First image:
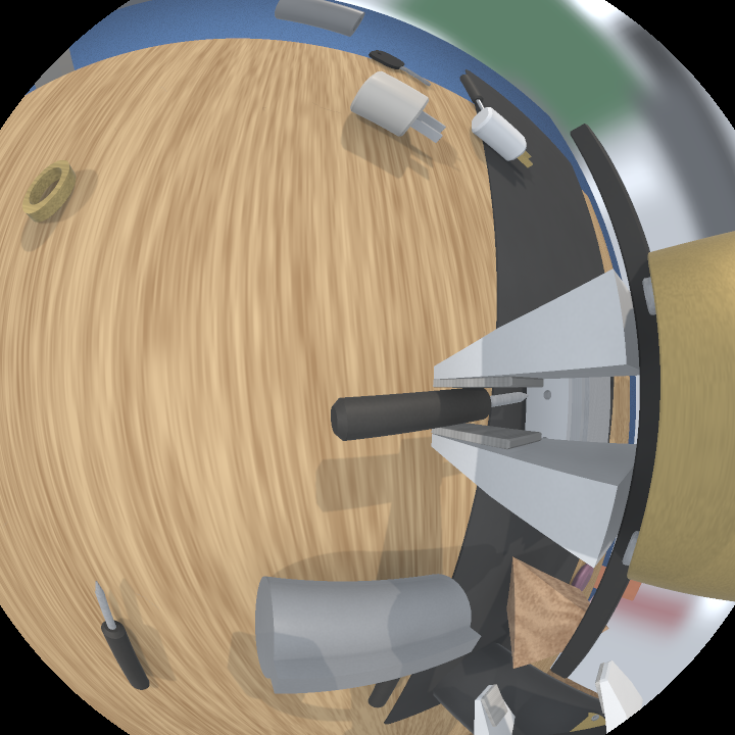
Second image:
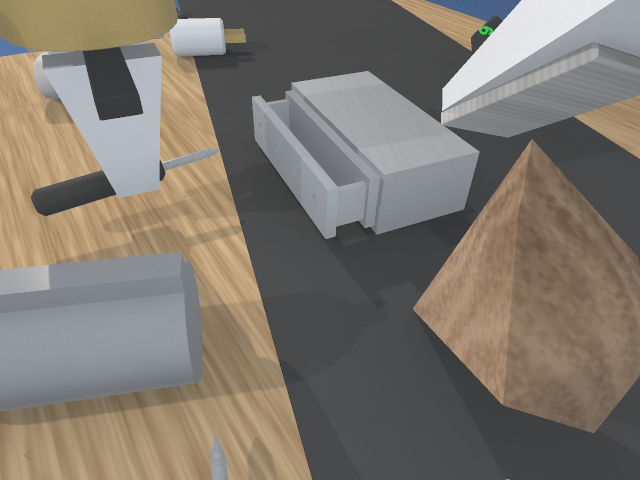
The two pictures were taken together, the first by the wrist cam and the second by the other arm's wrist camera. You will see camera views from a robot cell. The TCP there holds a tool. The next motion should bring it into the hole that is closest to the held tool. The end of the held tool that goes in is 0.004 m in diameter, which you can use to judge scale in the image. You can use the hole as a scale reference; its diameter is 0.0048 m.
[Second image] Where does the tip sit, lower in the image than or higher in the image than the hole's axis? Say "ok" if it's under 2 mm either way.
Higher
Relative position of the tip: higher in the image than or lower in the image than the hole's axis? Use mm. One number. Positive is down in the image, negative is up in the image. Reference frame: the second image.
-5
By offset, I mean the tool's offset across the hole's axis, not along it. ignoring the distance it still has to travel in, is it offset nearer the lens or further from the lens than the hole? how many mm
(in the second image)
nearer the lens, 3 mm
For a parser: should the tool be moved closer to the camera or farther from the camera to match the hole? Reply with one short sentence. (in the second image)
It should be moved farther from the camera.
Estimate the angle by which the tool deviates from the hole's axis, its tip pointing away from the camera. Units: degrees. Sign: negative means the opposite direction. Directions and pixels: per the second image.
3
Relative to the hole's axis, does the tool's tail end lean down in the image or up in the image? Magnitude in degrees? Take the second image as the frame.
Down, 5°
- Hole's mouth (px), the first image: [547, 394]
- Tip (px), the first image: [528, 395]
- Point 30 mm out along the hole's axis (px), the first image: [514, 395]
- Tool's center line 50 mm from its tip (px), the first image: [429, 410]
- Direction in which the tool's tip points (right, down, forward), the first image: [0.93, -0.03, 0.35]
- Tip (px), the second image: [219, 149]
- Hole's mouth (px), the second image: [276, 148]
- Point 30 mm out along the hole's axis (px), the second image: [216, 160]
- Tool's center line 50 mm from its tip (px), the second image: [109, 182]
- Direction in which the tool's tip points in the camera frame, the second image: [0.87, -0.35, 0.36]
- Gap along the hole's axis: 28 mm
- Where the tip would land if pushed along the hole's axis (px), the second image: [275, 138]
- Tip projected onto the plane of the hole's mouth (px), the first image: [556, 394]
